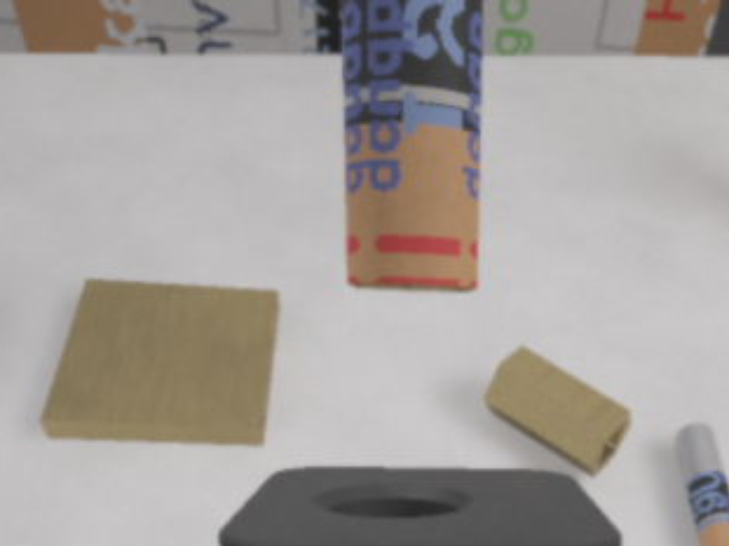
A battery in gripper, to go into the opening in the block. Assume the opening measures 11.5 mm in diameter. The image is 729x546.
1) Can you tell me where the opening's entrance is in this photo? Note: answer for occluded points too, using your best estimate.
[394, 499]
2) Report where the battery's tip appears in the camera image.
[412, 290]
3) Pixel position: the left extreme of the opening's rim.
[325, 498]
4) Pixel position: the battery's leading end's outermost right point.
[474, 292]
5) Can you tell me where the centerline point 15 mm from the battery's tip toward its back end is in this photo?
[412, 85]
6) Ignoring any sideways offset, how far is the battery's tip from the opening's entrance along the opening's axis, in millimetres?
17.0 mm
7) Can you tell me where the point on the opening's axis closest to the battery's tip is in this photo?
[393, 289]
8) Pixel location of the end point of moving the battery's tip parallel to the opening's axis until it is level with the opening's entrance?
[412, 497]
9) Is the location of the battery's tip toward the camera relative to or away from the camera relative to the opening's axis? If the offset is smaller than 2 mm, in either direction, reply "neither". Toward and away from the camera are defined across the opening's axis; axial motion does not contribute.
neither
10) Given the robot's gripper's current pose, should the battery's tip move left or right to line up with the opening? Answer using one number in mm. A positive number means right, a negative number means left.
-1.5
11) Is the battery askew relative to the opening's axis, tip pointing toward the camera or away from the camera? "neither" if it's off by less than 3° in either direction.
neither
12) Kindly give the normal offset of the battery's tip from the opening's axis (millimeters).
1.8 mm
